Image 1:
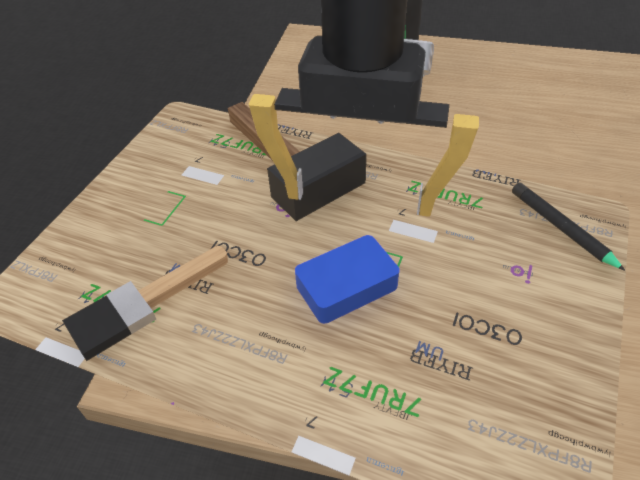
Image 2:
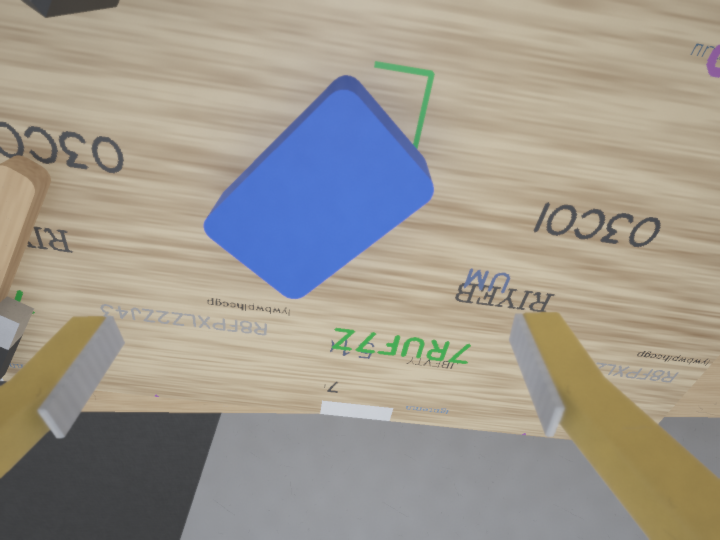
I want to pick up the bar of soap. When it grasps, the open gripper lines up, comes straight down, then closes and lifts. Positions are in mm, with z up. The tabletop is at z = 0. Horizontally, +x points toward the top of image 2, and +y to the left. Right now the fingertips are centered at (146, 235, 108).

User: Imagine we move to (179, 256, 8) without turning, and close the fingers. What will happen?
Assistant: A finger catches its edge, and pushes it aside.

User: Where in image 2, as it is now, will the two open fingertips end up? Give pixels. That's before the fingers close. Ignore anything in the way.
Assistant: (157, 98) and (406, 92)

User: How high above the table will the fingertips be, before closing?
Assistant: 8 mm
